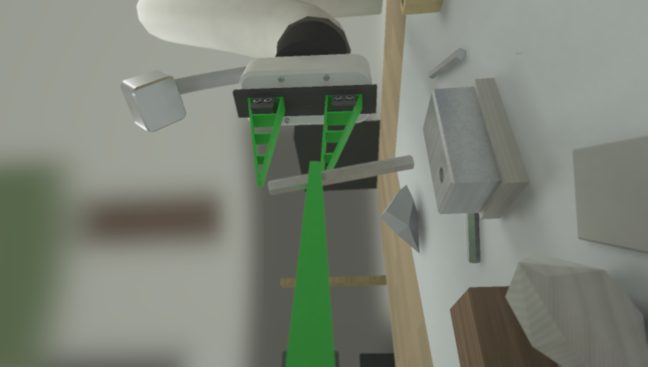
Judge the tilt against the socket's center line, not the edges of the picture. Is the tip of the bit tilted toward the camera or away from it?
away
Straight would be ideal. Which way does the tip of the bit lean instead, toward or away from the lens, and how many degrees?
Away from the lens, 5°
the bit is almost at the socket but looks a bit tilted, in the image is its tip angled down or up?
its tip is angled up.
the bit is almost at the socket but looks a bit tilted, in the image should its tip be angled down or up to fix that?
its tip should be angled down.
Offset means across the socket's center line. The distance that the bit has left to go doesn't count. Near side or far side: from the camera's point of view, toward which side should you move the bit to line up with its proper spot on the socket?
Near side
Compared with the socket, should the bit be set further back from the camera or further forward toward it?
Further forward
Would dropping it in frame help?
Yes
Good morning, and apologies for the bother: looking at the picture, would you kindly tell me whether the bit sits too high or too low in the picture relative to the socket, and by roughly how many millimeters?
Too high, by 6 mm
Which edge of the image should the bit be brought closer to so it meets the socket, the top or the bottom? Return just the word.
bottom
